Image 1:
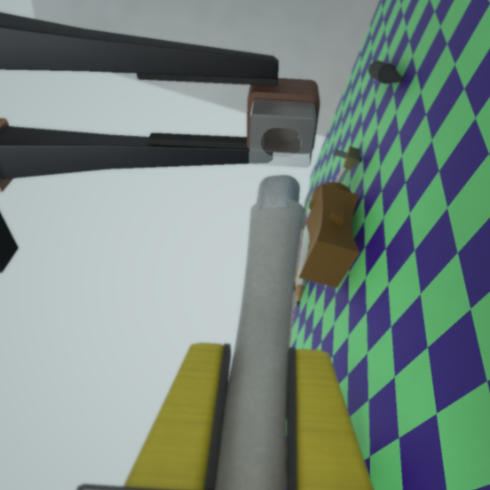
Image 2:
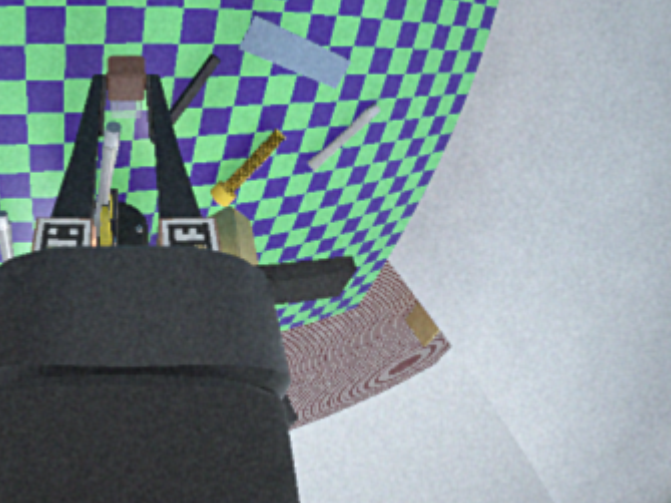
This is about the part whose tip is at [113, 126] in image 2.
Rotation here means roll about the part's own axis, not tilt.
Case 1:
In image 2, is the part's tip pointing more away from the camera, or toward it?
toward
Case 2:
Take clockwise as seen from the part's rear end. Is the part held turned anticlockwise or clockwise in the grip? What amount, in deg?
anticlockwise, 12 degrees
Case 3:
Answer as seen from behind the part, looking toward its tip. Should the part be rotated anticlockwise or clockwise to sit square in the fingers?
clockwise
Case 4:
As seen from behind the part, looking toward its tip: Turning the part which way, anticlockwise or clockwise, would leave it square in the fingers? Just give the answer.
clockwise
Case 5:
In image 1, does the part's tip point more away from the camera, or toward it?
away
